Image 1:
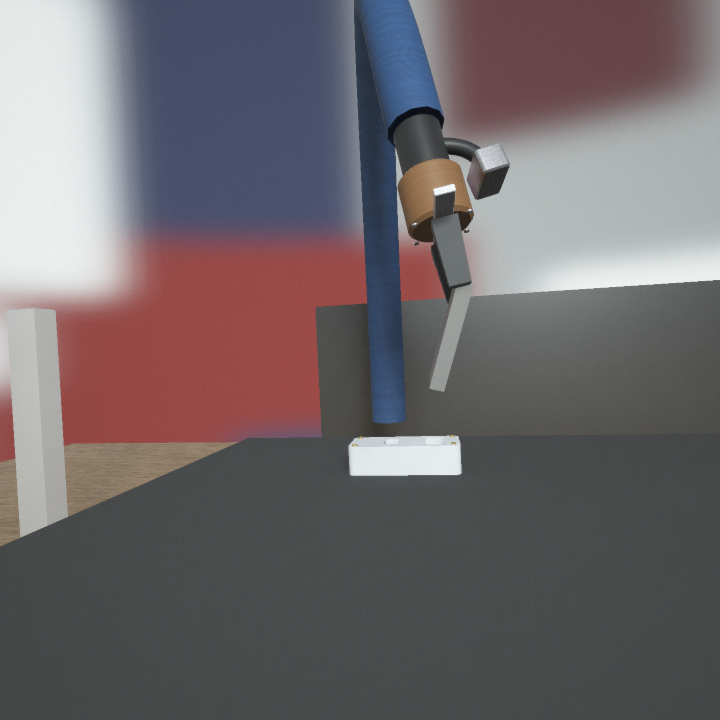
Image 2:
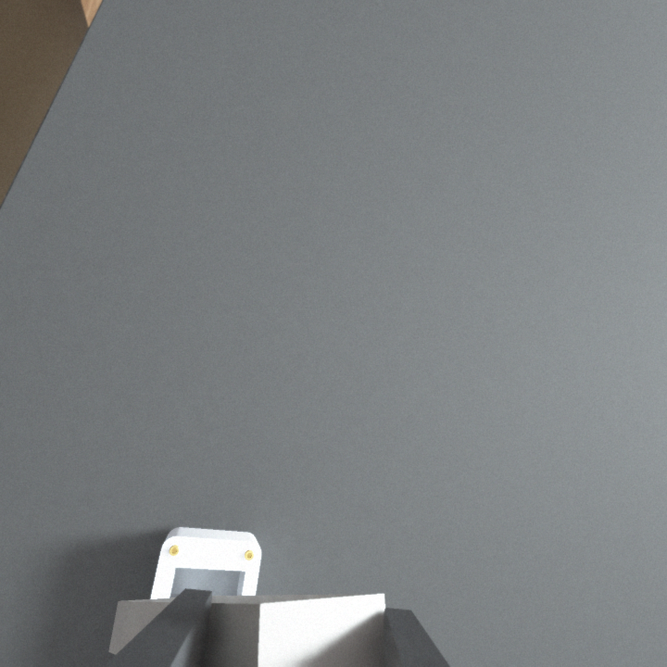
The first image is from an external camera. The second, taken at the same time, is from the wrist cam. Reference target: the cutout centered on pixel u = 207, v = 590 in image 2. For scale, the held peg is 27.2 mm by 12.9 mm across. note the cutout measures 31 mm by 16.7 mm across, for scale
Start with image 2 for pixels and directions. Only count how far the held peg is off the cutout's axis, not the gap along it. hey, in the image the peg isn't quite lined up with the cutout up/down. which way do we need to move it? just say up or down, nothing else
down
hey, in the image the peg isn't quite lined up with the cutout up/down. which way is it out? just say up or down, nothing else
up
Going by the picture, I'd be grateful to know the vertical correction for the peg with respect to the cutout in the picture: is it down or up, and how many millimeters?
Down, 5.4 mm
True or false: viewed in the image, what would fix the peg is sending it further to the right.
True
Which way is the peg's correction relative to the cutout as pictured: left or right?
Right
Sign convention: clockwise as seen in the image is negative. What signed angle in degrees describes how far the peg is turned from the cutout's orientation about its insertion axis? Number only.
2
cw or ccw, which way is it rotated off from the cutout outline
ccw
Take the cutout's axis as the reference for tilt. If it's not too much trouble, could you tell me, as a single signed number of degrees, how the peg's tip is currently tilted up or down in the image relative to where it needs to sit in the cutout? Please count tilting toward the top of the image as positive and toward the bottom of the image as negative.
-13°
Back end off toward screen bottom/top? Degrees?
Toward screen top, 13°
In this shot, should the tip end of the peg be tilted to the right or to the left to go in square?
It should be tilted to the right.
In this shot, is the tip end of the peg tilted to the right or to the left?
It's tilted to the left.
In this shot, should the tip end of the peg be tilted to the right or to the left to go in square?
It should be tilted to the right.
